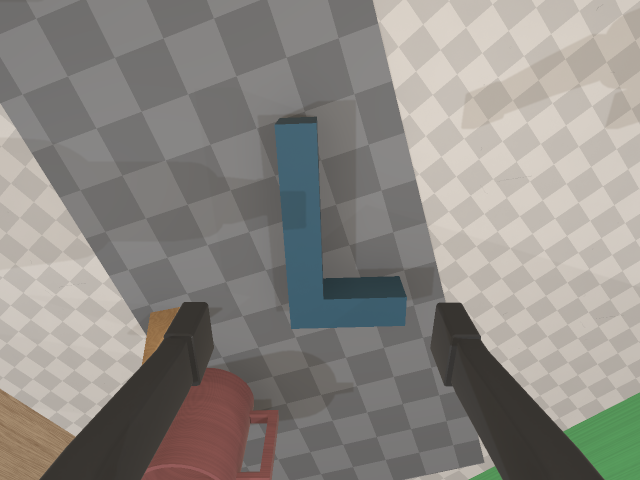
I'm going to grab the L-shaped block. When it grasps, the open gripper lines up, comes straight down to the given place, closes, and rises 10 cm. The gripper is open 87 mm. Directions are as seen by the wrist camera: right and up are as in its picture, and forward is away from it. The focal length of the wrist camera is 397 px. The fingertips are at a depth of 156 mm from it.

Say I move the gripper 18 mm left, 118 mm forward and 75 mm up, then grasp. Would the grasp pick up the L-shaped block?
No

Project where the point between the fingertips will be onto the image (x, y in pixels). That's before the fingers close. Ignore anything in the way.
(295, 181)

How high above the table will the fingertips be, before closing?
41 mm
